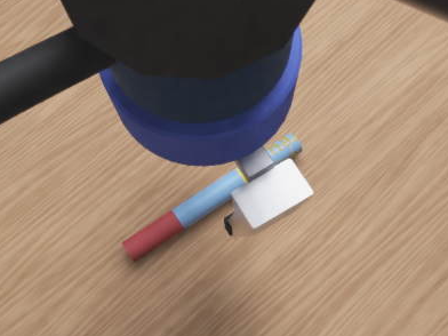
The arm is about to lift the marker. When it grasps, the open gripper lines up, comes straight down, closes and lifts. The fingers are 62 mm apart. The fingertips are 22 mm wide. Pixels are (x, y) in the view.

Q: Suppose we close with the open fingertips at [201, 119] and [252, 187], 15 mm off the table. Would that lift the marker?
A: No.
